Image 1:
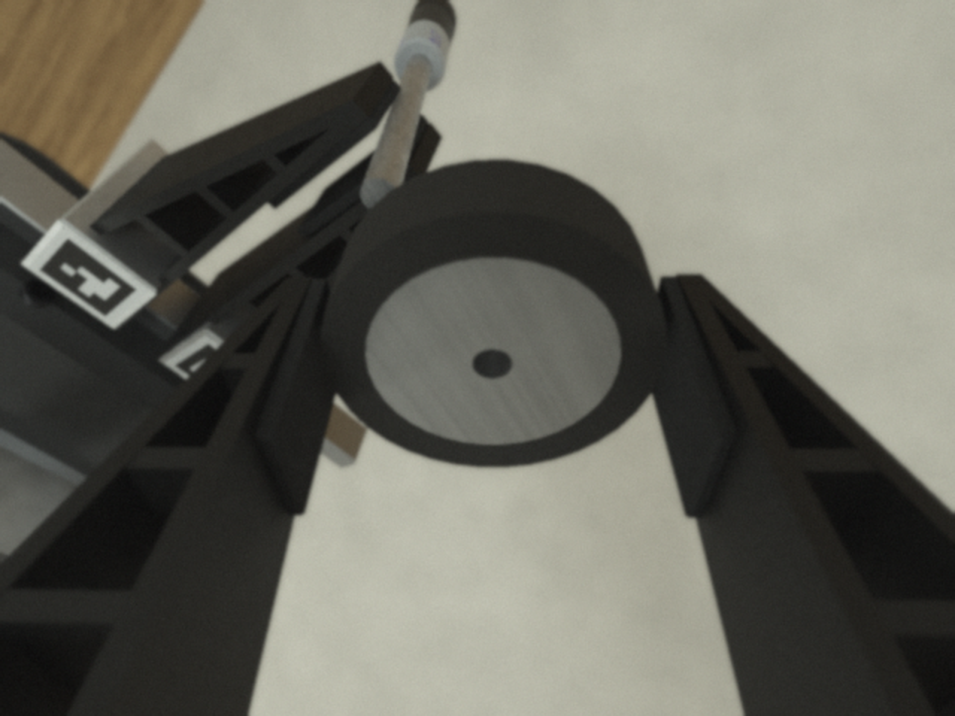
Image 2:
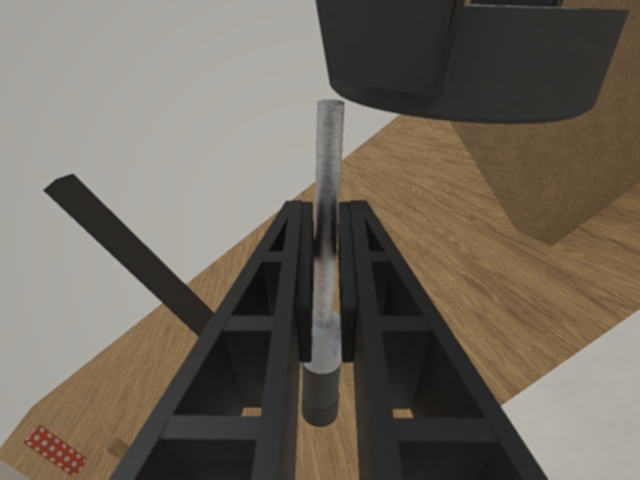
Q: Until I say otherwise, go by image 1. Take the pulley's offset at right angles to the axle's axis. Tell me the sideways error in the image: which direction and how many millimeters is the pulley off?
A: Right, 14.7 mm
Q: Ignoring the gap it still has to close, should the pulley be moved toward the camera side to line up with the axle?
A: Yes
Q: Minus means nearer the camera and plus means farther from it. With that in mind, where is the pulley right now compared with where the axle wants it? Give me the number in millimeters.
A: +10.9 mm
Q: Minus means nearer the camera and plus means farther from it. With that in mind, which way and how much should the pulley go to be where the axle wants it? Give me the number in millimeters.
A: -10.9 mm
